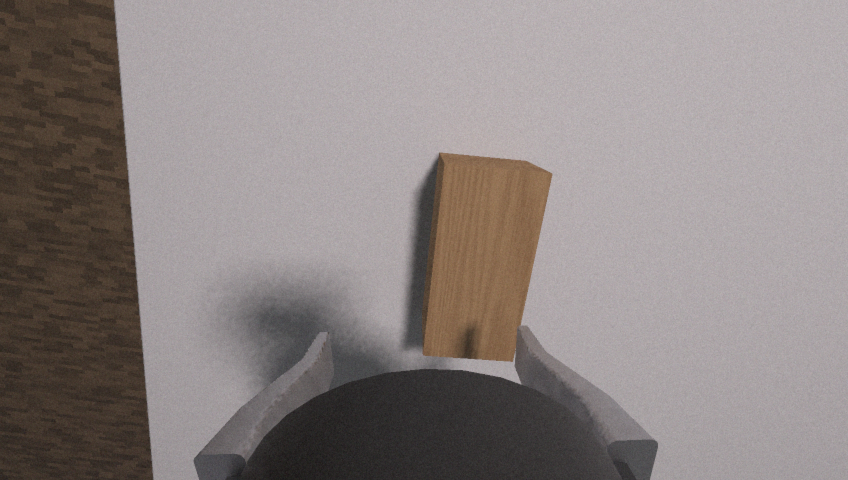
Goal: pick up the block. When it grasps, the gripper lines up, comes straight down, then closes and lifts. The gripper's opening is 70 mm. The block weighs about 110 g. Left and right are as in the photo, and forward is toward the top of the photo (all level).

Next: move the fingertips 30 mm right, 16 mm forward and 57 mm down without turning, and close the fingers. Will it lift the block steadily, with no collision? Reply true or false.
true
